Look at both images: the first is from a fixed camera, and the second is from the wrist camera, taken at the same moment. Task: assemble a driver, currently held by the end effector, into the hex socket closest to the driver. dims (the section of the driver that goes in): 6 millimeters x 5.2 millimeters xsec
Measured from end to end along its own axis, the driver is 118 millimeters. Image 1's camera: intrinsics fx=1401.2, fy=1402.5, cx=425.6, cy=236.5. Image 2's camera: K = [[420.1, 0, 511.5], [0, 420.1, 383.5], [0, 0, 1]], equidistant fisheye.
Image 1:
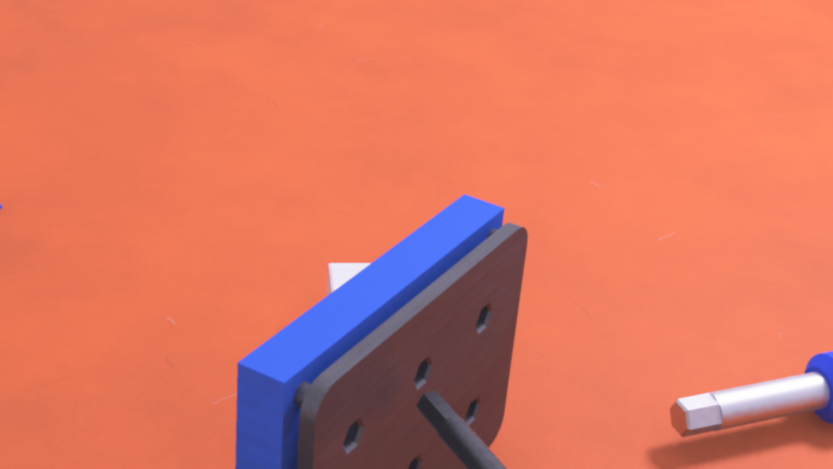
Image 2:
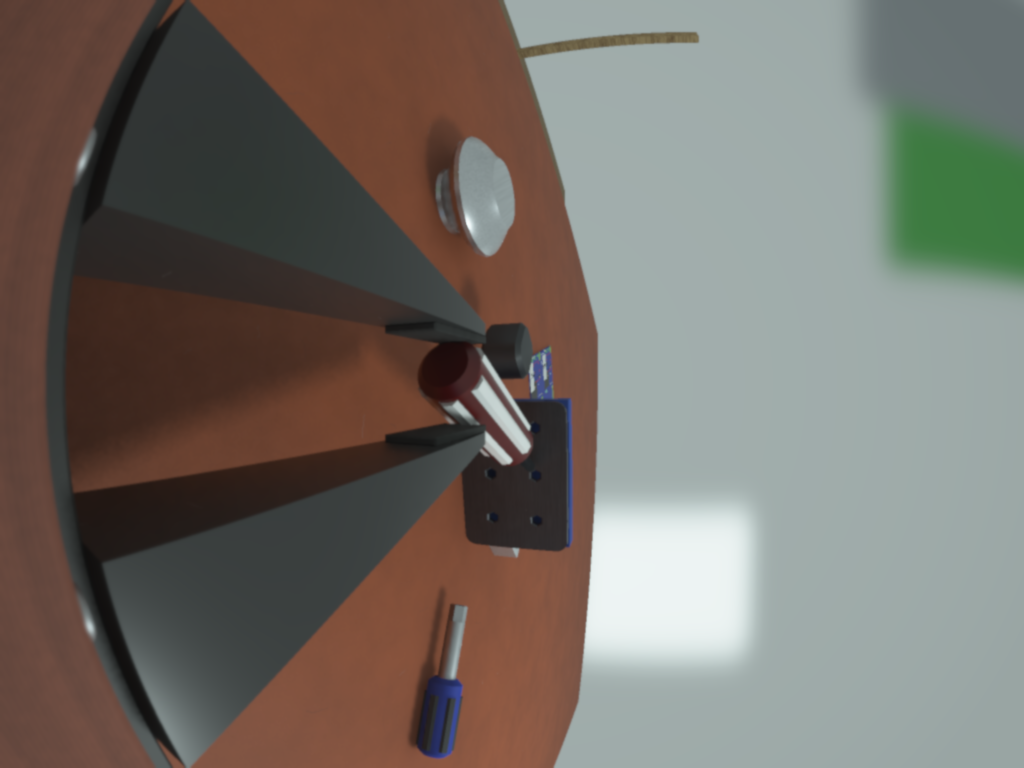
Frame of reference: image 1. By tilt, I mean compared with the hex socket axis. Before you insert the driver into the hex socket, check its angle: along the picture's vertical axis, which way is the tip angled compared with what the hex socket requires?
Up
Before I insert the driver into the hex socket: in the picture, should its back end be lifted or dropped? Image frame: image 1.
Lifted
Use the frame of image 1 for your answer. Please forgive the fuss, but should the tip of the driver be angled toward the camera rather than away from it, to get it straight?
Yes
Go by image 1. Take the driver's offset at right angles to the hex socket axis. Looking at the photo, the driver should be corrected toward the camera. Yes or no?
No
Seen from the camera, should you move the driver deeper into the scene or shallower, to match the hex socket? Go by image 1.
Deeper
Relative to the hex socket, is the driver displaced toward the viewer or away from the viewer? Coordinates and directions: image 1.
Toward the viewer
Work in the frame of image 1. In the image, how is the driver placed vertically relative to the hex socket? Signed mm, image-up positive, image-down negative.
-5 mm
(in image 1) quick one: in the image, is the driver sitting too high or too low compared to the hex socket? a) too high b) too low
b
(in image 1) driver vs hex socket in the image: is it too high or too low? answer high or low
low
